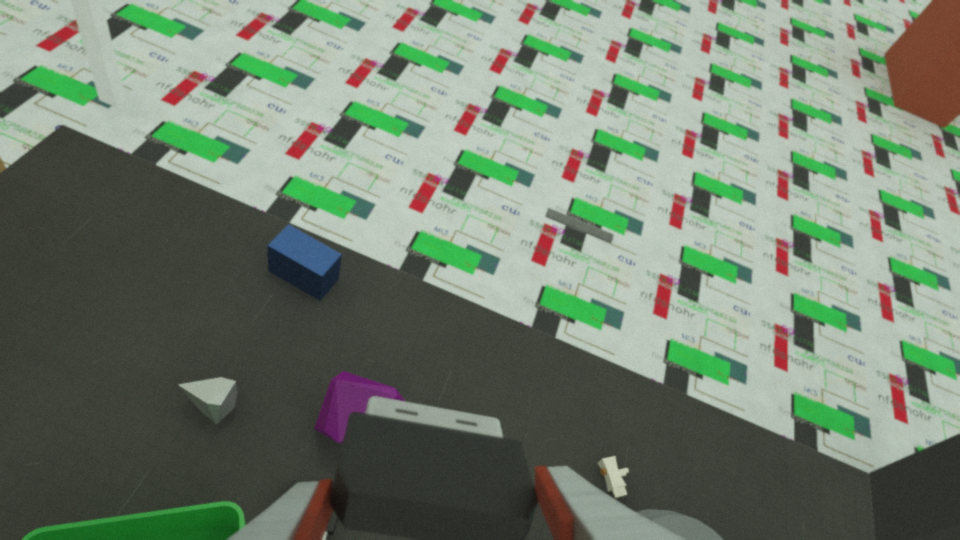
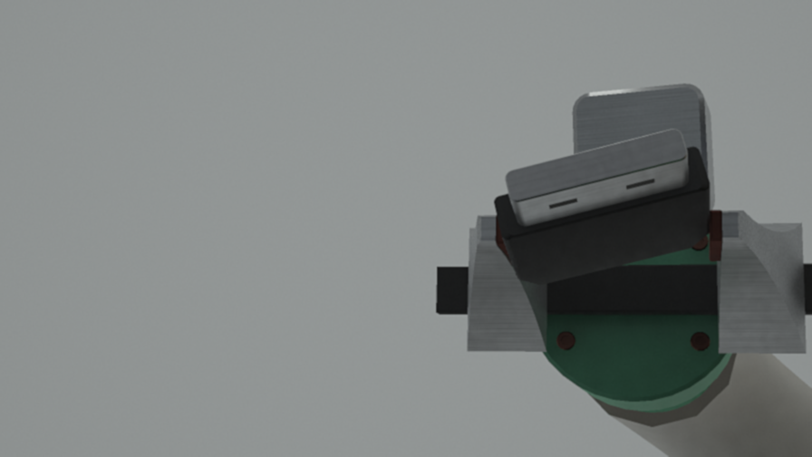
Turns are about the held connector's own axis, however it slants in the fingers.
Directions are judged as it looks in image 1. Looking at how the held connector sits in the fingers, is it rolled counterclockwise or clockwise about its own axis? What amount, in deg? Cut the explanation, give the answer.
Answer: Clockwise, 15°
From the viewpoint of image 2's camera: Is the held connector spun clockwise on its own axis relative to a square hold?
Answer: No
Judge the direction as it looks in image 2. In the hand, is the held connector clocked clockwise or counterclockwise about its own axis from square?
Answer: Counterclockwise
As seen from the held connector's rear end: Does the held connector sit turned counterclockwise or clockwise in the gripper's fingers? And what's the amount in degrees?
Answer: Clockwise, 15°
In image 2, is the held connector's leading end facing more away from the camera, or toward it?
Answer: Toward
